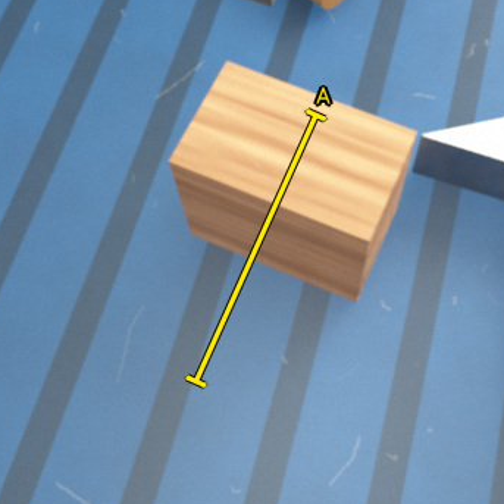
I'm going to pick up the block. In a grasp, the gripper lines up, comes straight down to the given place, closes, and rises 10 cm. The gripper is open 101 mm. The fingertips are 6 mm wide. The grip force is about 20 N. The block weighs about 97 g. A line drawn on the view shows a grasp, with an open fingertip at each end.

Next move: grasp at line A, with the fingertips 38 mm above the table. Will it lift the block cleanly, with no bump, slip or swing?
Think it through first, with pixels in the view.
Open fingertips: [196, 381] and [316, 115]
Way in: clear.
The fingers overlap it by 19 mm from their tips.
Width at the pads: 41 mm
Once gripped, the pads press on it head-on.
Weight: about 97 g
Center of mass: [294, 187], 2 mm horizontally from the middle of where it's gripped
The pads can hold that.
Answer: Yes
